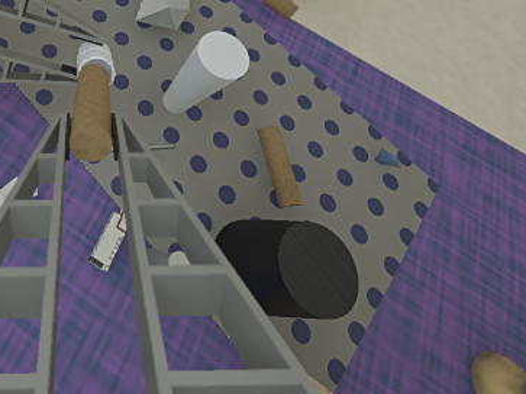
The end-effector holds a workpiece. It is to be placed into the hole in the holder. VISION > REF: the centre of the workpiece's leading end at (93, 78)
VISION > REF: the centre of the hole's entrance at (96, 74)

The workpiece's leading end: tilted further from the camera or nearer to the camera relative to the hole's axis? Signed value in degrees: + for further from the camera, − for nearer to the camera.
-3

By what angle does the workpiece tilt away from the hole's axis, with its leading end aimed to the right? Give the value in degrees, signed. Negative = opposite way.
3

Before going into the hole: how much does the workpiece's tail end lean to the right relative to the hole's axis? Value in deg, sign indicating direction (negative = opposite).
-3
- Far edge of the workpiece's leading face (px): (94, 92)
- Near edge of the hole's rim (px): (94, 60)
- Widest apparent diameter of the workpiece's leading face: 32 px
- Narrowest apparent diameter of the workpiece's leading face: 29 px
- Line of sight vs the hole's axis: 21°
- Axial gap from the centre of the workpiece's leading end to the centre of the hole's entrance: 0.47 cm
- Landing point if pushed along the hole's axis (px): (93, 75)
